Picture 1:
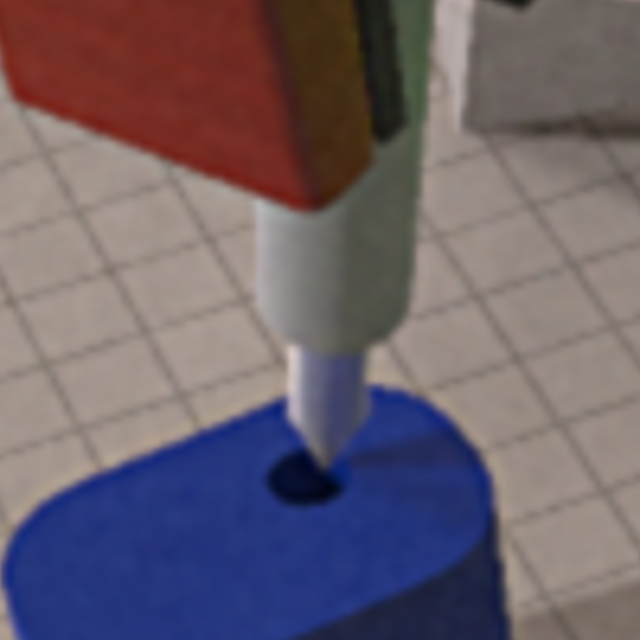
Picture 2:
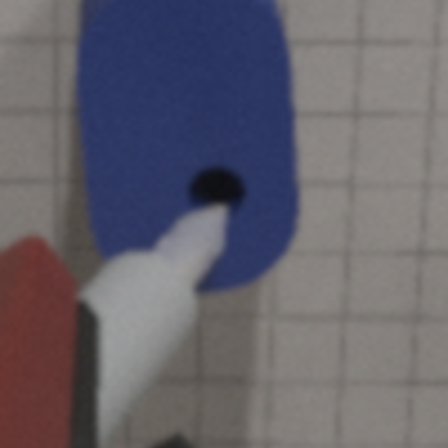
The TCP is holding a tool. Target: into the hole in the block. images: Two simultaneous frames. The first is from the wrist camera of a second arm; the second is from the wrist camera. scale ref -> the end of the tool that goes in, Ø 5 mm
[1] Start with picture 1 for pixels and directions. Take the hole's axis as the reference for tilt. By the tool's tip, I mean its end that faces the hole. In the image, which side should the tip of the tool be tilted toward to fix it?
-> Right

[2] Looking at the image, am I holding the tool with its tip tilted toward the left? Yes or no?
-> Yes

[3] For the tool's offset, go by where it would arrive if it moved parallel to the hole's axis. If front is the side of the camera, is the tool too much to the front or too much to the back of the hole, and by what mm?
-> Too much to the back, 1 mm.

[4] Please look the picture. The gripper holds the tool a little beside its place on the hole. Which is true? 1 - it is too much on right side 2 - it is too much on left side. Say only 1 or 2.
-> 1

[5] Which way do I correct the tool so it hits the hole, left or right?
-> left

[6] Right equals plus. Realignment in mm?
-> -1 mm

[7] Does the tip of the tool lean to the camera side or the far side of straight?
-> It leans to the far side, by 19.6°.
